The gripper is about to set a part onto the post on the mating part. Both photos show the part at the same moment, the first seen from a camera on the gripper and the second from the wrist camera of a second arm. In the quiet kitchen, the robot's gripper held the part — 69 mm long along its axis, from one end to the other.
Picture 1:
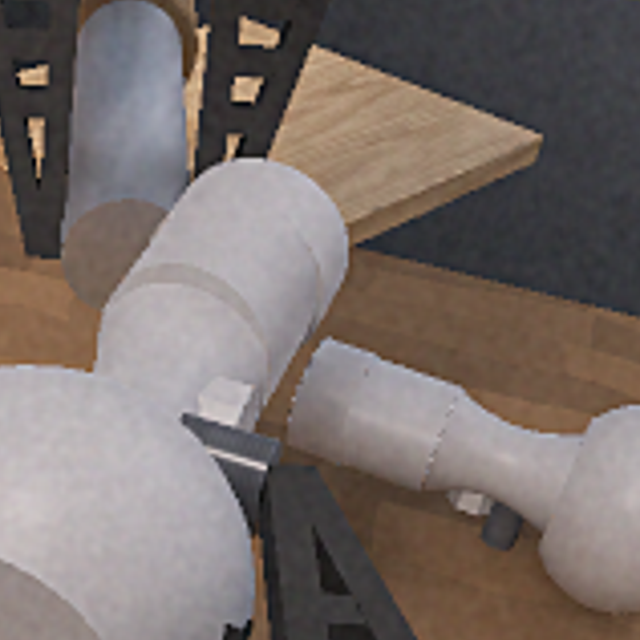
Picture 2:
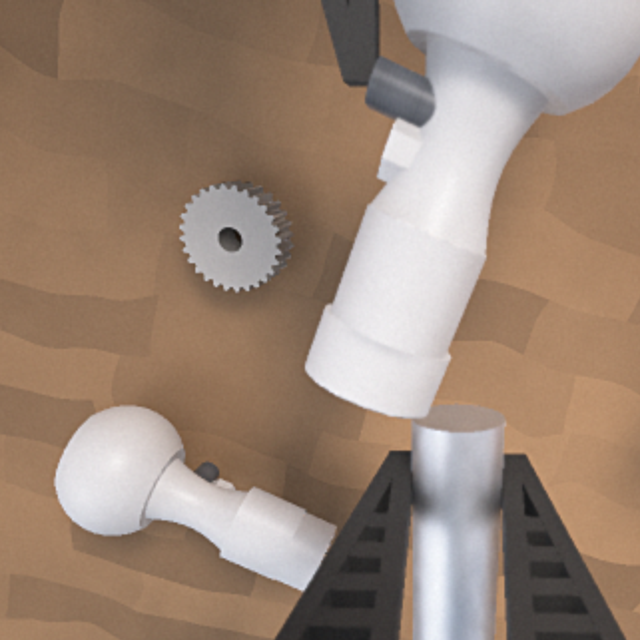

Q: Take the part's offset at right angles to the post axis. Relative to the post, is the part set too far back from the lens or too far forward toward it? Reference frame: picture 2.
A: Too far forward toward the lens, 6.3 mm.

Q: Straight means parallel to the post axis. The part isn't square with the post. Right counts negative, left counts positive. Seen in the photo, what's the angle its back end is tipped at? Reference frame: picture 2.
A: -22°

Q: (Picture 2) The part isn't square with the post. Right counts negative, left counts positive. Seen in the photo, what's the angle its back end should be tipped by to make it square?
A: 22°

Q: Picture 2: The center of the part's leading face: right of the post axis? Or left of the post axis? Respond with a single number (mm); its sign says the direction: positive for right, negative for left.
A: -14.6

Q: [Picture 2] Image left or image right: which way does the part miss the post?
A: Image left
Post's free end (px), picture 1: (127, 259)
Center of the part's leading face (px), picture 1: (261, 241)
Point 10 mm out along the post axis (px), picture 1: (127, 305)
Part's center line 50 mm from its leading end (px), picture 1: (82, 515)
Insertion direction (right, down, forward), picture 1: [0.03, -0.66, 0.75]
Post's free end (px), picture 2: (458, 417)
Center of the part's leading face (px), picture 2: (367, 390)
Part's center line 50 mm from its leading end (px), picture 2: (499, 46)
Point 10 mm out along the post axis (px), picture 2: (459, 358)
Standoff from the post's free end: 6.4 mm
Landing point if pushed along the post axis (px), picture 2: (368, 429)
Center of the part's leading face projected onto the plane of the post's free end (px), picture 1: (257, 213)

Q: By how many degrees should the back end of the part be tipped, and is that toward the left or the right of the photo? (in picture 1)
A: 22°, toward the right.

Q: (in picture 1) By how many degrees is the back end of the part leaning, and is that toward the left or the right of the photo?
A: 22°, toward the left.
